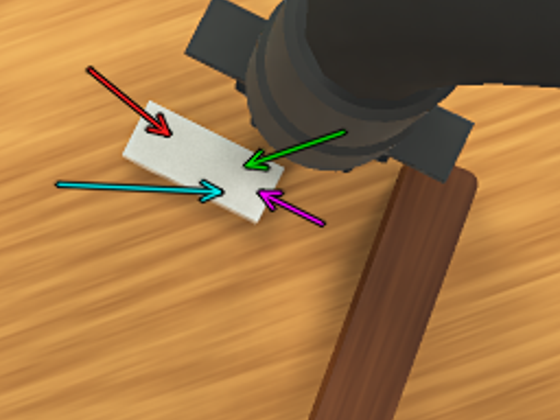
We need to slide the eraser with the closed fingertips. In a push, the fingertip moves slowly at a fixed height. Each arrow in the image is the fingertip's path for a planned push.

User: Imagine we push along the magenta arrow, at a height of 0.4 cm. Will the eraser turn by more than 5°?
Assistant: No.
